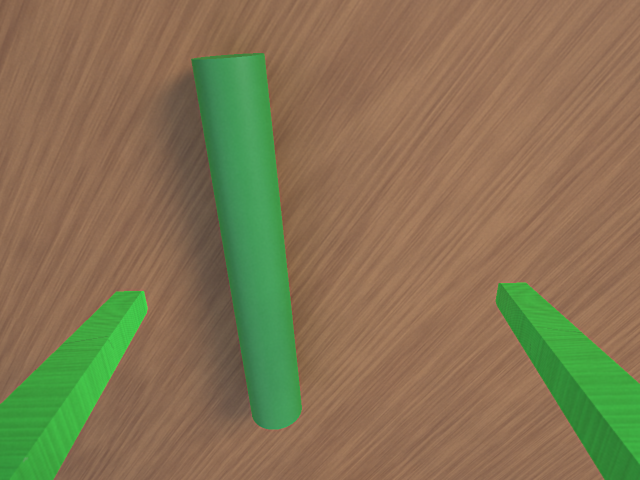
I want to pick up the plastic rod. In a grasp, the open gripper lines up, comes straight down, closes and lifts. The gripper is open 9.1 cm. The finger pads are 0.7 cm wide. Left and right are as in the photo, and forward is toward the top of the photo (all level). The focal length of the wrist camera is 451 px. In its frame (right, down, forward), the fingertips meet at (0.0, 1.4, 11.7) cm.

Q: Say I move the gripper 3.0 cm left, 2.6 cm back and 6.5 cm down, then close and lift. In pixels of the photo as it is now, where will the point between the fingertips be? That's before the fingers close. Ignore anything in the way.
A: (248, 265)

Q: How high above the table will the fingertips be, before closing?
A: 1.2 cm

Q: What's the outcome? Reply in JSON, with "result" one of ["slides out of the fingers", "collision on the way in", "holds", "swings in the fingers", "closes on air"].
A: {"result": "holds"}

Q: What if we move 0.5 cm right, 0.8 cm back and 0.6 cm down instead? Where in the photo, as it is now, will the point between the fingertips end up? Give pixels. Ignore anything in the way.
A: (339, 309)

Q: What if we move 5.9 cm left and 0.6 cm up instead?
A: (80, 309)

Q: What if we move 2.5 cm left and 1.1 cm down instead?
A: (232, 275)

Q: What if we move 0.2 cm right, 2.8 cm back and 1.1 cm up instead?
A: (328, 408)
